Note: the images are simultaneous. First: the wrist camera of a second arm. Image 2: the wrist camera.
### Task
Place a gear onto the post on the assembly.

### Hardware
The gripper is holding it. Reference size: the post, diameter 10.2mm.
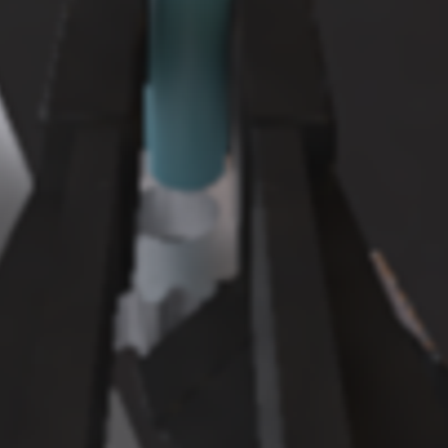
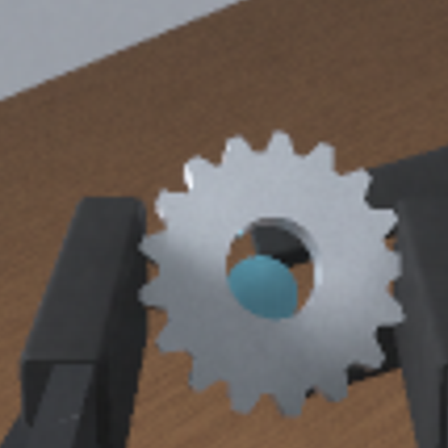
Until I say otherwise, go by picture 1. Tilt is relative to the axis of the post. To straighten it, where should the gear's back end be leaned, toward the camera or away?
It should be leaned away from the camera.
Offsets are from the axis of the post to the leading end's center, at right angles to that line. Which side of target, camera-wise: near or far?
Near.
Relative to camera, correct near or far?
Far
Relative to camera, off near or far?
Near
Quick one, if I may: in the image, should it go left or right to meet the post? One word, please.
right
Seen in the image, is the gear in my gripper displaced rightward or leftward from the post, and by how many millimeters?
Leftward, 2 mm
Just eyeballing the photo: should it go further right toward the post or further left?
It should go further right.
